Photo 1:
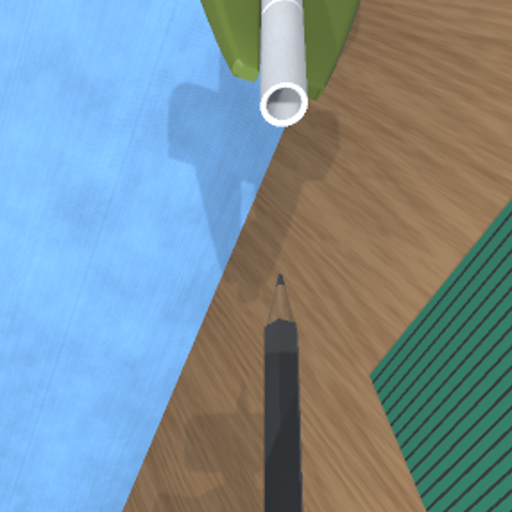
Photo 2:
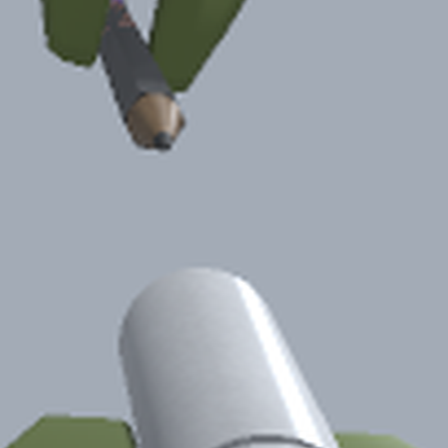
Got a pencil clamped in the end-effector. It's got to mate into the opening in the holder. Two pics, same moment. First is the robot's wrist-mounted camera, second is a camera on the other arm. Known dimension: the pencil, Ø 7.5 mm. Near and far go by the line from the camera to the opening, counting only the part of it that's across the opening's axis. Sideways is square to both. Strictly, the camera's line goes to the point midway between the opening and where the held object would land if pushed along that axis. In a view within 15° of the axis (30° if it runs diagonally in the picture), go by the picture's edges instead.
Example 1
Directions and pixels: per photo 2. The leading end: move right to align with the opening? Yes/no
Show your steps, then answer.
Leading end at (166, 148), opening at (197, 343)
Gap along the axis ≈ 67.1 mm
Pushed straight in, it lands at (240, 312)
Its miss has a component of 51.5 px right
Scale that way ≈ 13.1 px/mm
Offset = 51.5 / 13.1 = 3.9 mm
Final answer: No
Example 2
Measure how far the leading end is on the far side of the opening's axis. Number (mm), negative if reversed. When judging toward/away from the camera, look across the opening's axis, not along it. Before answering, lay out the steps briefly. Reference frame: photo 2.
Photo 2: leading end at (166, 148), opening at (197, 343)
Photo 1: leading end at (280, 274), opening at (284, 105)
Let g be the gap along the axis, d the offset away from photo 2's camera, and s the offset to the right in photo 2
s ≈ 3.9 mm
In photo 2 it looks 21.1 mm out along the axis: 0.3 g - 0.95 d + 0.04 s = 21.1
In photo 1 it looks 32.8 mm out along the axis: 0.54 g + 0.55 d - 0.64 s = 32.8
Solving: g = 66.4 mm, d = -1.1 mm
Final answer: -1.1
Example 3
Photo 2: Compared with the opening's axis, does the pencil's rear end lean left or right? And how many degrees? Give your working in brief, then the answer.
Leading end at (166, 148)
50 mm back along its center line: (134, 77)
If it were straight, that would be at (133, 76)
The difference has a component of 0.8 px right
At about 7.67 px/mm, that's 0.8 / 7.67 = 0.1 mm
Its rear end leans asin(0.1 / 50) = 0° that way
Final answer: 0°
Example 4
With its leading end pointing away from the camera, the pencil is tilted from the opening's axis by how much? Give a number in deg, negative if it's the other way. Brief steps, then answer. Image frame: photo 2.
Leading end at (166, 148)
50 mm back along its center line: (134, 77)
If it were straight, that would be at (133, 76)
The difference has a component of 0.7 px away from the camera
At about 7.5 px/mm, that's 0.7 / 7.5 = 0.1 mm
Its rear end leans asin(0.1 / 50) = 0° that way
Final answer: 0
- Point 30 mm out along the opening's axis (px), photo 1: (285, 178)
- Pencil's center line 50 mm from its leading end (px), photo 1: (283, 464)
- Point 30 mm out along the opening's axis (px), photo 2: (164, 252)
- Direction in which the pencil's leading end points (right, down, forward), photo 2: [-0.04, 0.26, -0.97]
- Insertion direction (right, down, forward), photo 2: [-0.03, 0.26, -0.97]
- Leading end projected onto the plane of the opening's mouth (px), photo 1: (276, 92)
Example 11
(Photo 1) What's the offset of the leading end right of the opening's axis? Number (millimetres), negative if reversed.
-1.7
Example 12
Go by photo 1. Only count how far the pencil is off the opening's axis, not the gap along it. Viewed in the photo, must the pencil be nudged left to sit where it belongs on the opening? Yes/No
No
